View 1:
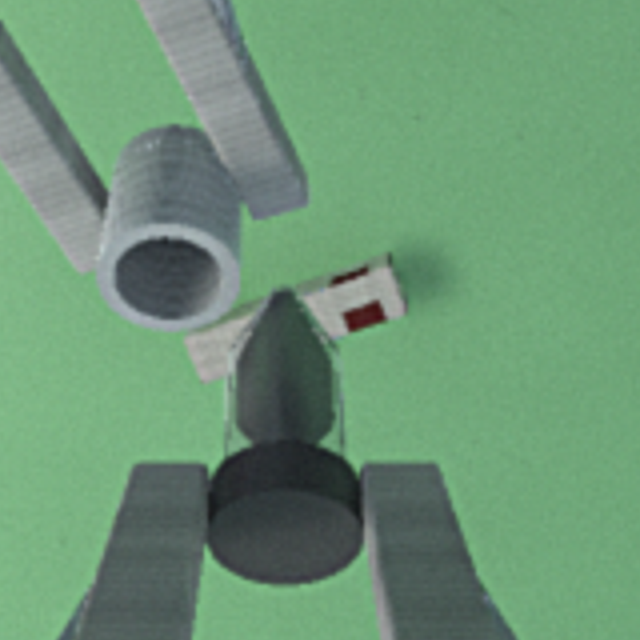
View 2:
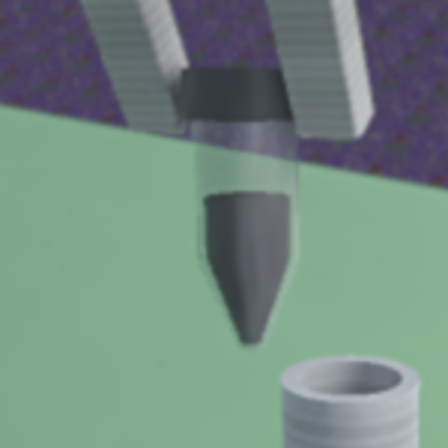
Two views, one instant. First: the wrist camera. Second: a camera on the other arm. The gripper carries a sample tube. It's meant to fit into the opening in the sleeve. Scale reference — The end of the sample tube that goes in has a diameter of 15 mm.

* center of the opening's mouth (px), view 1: (168, 279)
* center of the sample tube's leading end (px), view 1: (283, 294)
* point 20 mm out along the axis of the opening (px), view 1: (158, 382)
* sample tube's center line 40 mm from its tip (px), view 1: (285, 529)
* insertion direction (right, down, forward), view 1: [0.00, -0.65, 0.76]
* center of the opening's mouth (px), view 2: (349, 377)
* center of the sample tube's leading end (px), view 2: (250, 347)
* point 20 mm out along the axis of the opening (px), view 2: (349, 243)
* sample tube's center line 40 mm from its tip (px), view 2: (244, 79)
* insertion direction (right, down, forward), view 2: [0.00, 0.97, 0.23]
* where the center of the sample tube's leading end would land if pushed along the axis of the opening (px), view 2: (251, 364)
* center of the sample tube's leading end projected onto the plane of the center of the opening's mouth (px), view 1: (283, 281)
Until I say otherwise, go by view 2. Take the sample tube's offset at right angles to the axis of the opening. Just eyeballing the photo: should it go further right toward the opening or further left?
It should go further right.
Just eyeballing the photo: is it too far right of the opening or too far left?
It's too far left.
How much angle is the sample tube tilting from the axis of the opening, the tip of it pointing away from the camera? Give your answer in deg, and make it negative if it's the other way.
-0.1
